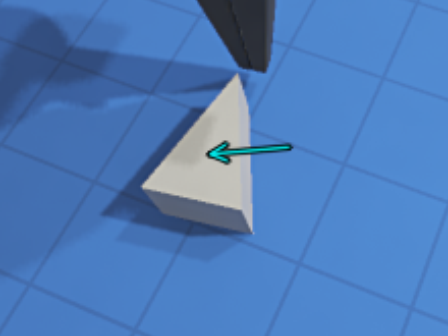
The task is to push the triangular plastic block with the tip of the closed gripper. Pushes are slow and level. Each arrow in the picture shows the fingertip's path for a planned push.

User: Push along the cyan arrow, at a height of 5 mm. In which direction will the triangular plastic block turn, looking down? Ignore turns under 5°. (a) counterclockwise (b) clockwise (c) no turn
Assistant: a
